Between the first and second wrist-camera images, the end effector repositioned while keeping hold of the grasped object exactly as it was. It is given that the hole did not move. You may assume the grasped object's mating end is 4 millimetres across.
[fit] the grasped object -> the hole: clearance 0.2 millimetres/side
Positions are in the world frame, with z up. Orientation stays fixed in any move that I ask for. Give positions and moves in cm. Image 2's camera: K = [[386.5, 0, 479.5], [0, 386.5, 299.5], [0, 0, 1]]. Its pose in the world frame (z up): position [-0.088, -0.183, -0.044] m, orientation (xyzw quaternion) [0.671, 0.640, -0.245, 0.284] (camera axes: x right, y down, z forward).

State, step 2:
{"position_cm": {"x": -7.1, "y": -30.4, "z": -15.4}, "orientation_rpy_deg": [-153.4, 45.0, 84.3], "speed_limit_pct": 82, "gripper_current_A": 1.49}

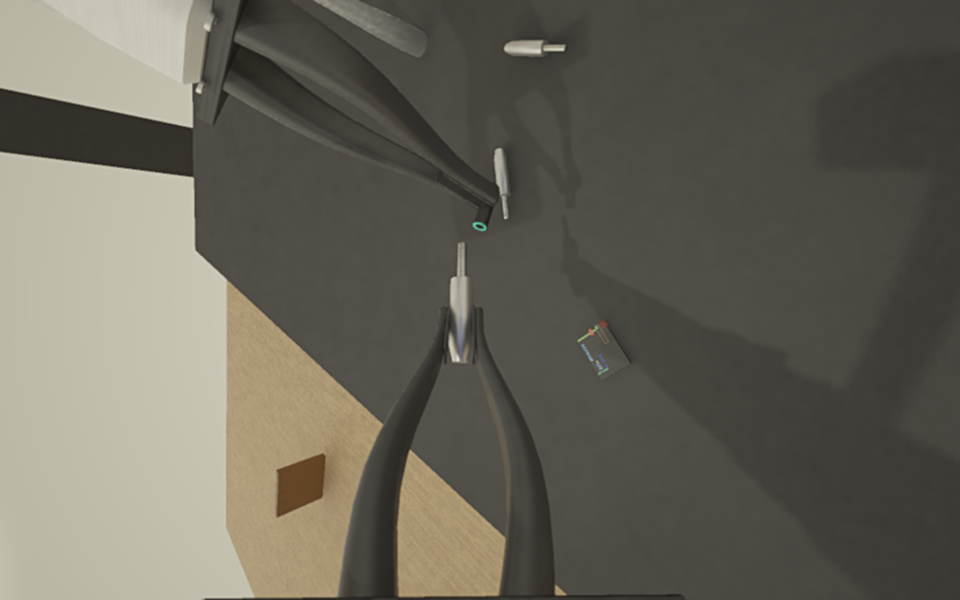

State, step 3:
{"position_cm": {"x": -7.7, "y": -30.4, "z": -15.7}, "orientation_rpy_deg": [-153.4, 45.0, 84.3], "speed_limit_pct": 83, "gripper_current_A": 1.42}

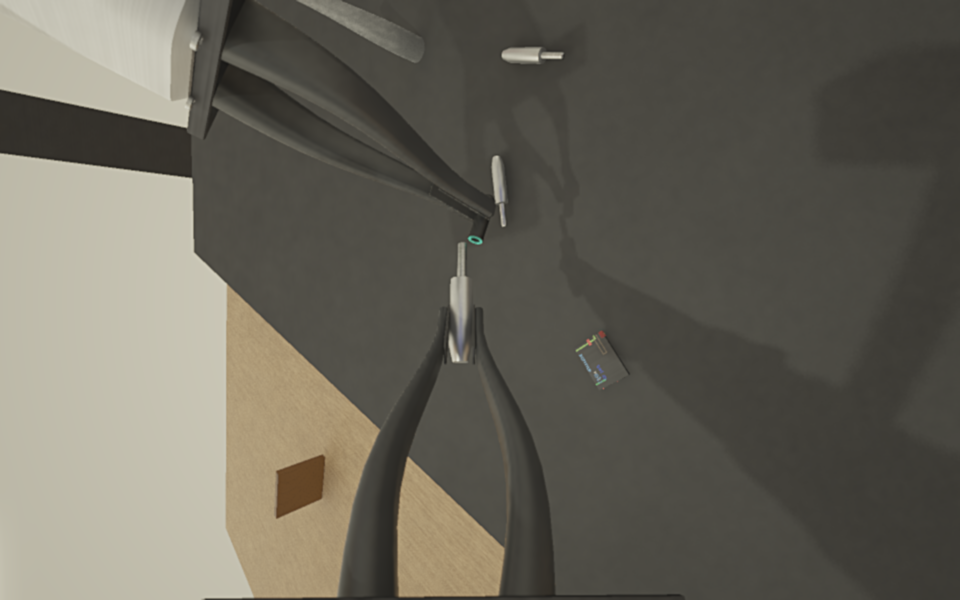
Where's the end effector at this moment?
{"x": -7.7, "y": -30.4, "z": -15.7}
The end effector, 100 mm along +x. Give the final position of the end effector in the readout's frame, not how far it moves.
{"x": 2.3, "y": -30.4, "z": -15.7}
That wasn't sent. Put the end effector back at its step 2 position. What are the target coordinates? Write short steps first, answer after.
Now at {"x": -7.7, "y": -30.4, "z": -15.7}
Move by {"x": 0.6, "y": 0.0, "z": 0.3}
x: -7.7 + 0.6 = -7.1
y: -30.4 + 0.0 = -30.4
z: -15.7 + 0.3 = -15.4
Answer: {"x": -7.1, "y": -30.4, "z": -15.4}
